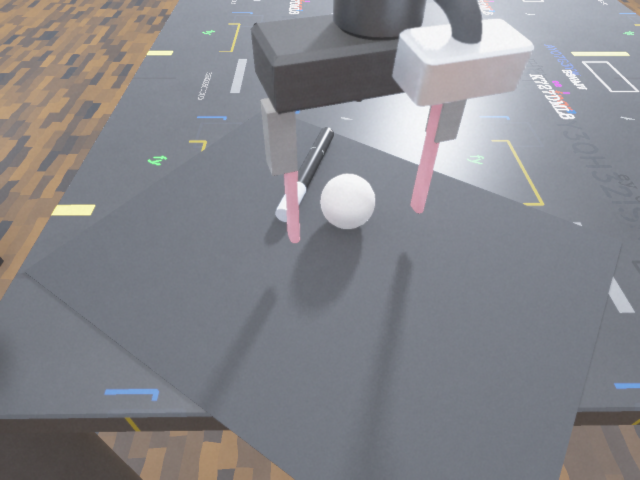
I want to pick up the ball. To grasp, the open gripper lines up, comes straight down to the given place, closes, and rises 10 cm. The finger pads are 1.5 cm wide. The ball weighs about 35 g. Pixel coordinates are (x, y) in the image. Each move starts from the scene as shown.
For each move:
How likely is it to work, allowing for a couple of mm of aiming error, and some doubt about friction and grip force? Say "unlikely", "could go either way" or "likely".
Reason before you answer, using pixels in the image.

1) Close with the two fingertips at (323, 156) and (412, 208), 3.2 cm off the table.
Way in: clear.
The fingers overlap it by 0.8 cm from their tips.
They only catch its edge, so the first finger pushes it aside.
Answer: unlikely

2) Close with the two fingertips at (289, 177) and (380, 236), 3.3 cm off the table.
Way in: clear.
The fingers overlap it by 1.0 cm from their tips.
They meet a corner or a slope.
That's too steep for friction to hold.
Answer: unlikely
